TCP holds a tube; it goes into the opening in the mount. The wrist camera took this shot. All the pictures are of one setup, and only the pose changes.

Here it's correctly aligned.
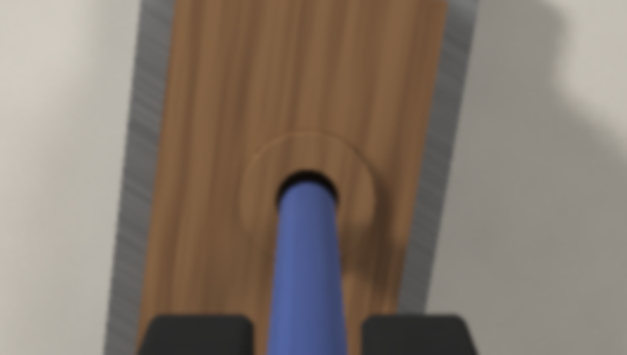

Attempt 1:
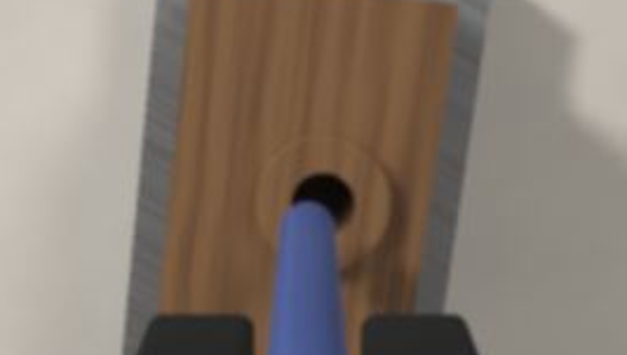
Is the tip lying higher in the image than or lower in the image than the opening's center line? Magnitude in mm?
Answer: 3.0 mm lower

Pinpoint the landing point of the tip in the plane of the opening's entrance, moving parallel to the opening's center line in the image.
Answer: (307, 222)

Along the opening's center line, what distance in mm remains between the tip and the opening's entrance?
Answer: Can't tell exactly from nearly end-on: about 0 to 15 mm. A side view would settle it.

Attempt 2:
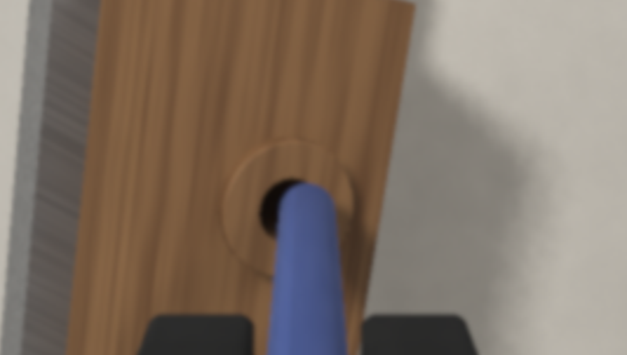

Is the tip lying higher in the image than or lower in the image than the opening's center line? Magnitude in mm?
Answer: 1.2 mm higher

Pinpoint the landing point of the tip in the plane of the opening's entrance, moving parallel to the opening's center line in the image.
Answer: (295, 202)

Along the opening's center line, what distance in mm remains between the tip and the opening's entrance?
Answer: 5.7 mm

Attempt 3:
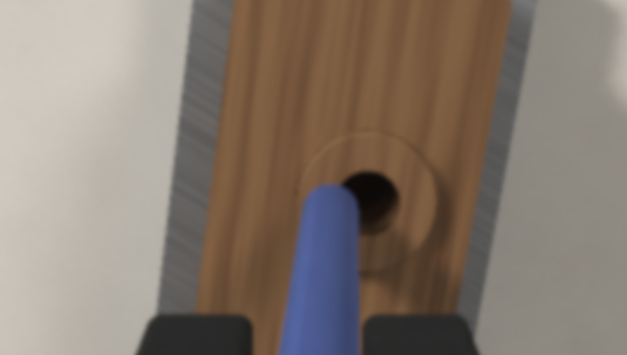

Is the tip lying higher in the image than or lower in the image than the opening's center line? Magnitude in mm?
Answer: 0.7 mm lower

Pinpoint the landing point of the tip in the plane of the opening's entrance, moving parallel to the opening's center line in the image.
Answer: (329, 207)

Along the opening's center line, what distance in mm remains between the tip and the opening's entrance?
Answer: Can't tell exactly from nearly end-on: about 0 to 9 mm. A side view would settle it.

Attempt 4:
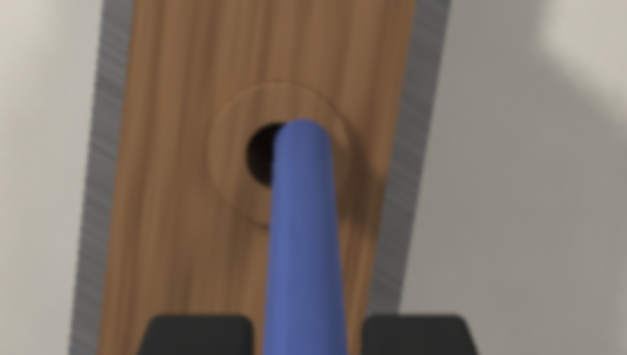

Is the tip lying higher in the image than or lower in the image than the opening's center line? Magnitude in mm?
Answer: 1.6 mm higher

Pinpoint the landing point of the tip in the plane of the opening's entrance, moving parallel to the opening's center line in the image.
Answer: (302, 146)

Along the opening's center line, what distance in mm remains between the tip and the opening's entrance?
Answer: Can't tell exactly from nearly end-on: about 0 to 6 mm. A side view would settle it.

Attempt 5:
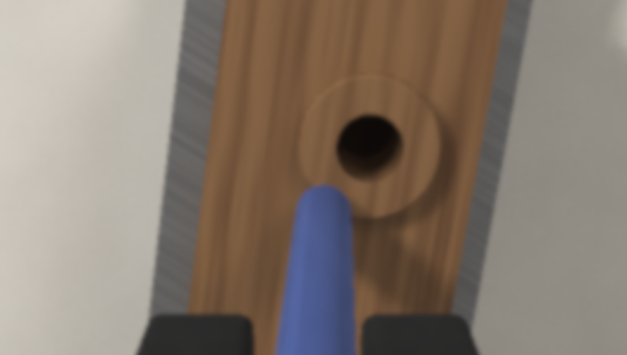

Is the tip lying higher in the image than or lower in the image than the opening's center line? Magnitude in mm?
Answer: 10.2 mm lower

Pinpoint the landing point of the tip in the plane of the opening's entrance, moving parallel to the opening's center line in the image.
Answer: (323, 211)

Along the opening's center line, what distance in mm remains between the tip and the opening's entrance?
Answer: Can't tell exactly from nearly end-on: about 0 to 7 mm. A side view would settle it.

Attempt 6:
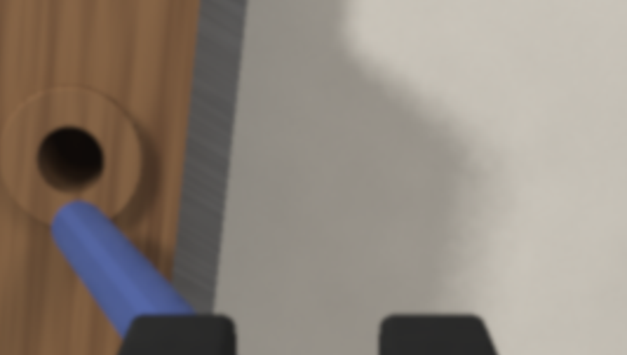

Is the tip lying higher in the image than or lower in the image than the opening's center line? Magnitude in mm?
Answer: 10.2 mm lower

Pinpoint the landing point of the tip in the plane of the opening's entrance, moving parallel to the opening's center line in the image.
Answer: (82, 223)

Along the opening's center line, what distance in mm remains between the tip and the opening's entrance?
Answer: Can't tell exactly from nearly end-on: about 0 to 11 mm. A side view would settle it.

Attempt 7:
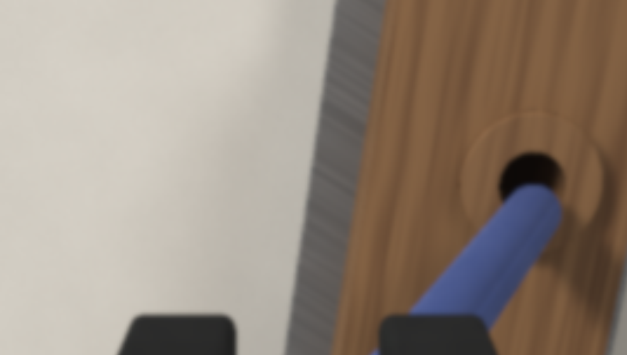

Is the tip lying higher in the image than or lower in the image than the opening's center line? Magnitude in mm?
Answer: 4.0 mm lower

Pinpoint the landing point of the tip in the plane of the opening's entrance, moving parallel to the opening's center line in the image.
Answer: (530, 209)

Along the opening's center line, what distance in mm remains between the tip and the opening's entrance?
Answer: Can't tell exactly from nearly end-on: about 0 to 9 mm. A side view would settle it.
